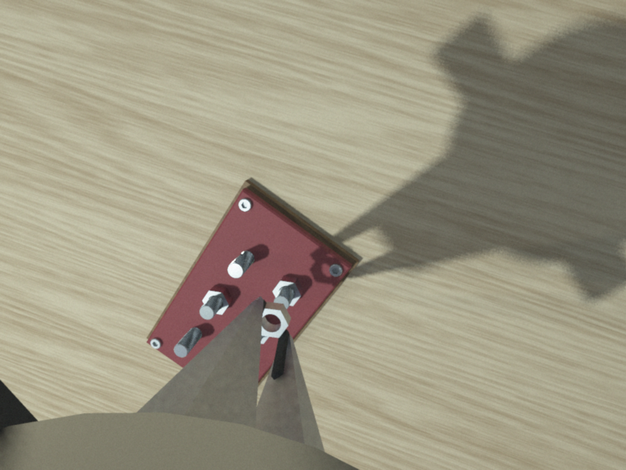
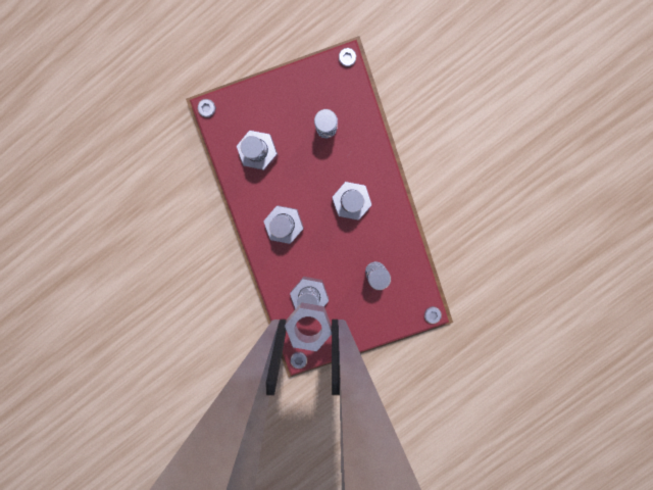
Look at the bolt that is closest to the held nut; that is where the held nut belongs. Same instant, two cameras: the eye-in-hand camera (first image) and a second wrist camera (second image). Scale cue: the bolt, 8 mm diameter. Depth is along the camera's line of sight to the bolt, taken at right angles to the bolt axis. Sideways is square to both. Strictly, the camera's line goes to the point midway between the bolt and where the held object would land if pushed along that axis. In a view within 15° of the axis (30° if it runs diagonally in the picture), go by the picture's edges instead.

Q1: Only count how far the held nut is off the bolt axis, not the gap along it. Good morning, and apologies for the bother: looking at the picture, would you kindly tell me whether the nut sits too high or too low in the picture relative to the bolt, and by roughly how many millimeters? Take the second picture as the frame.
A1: Too low, by 3 mm

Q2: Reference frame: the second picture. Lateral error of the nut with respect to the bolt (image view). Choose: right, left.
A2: Right

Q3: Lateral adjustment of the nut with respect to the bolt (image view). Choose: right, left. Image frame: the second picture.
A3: Left
